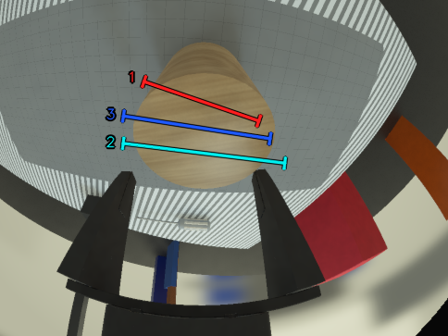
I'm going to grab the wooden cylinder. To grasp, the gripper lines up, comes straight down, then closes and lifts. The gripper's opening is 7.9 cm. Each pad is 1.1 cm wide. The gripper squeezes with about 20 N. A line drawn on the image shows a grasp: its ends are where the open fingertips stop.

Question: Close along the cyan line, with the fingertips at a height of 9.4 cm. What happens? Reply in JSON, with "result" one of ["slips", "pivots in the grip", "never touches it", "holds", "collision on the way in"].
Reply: {"result": "never touches it"}
